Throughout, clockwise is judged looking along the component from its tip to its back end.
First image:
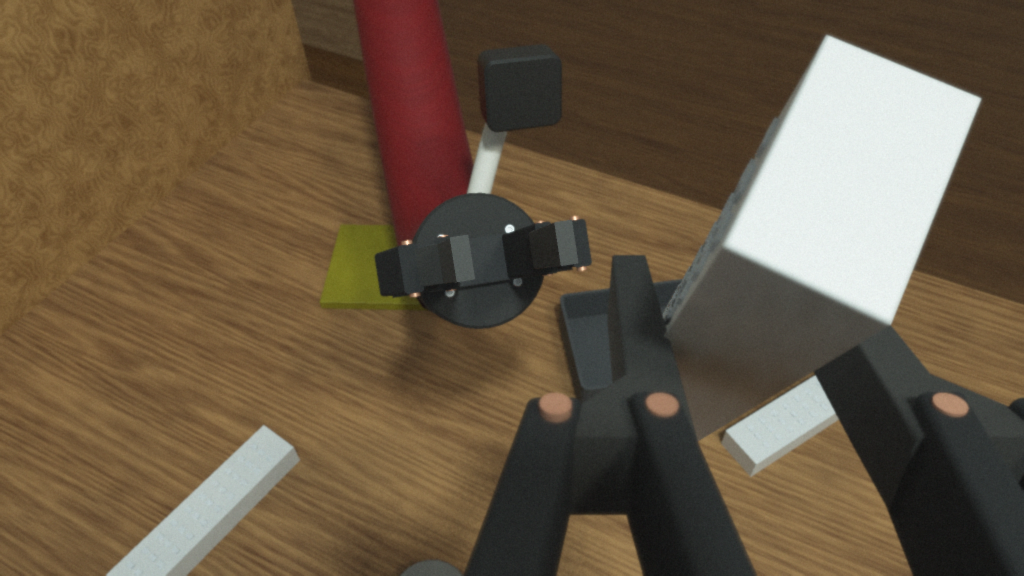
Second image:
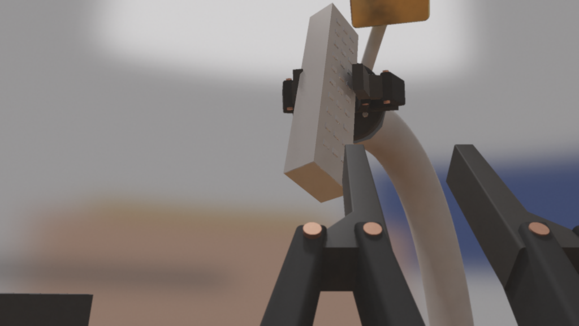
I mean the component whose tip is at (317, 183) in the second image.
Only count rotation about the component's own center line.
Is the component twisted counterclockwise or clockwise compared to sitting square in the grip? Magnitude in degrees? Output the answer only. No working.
counterclockwise, 28 degrees
